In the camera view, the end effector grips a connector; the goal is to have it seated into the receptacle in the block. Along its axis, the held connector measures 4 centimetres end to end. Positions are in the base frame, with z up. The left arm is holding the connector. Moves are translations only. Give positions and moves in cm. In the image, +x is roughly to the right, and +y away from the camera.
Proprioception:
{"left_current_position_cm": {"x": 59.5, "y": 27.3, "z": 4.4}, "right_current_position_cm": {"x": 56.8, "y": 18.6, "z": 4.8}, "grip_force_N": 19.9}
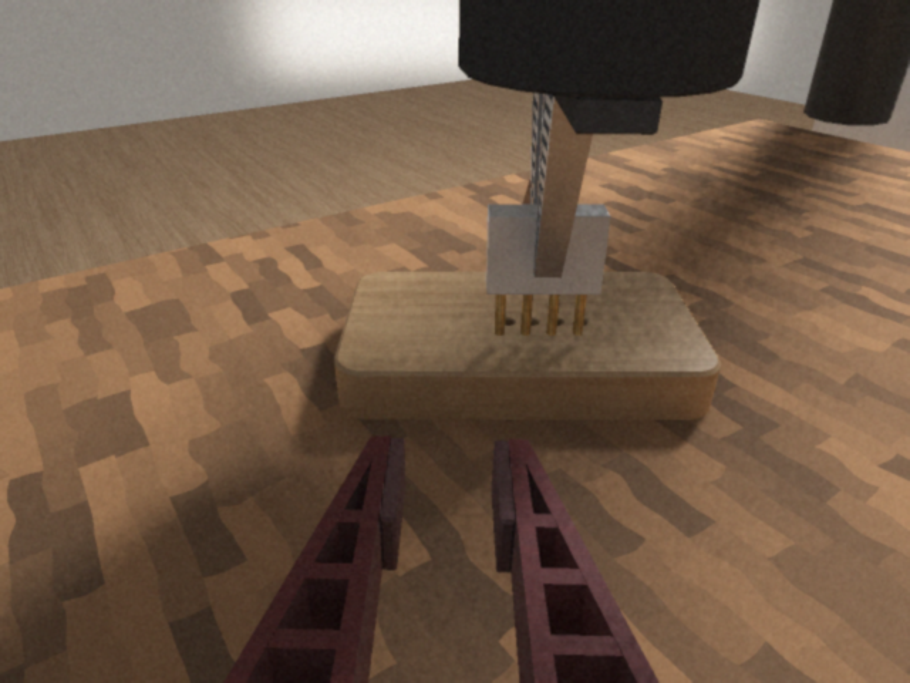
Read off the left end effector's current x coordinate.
59.5 cm
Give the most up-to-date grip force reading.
19.9 N
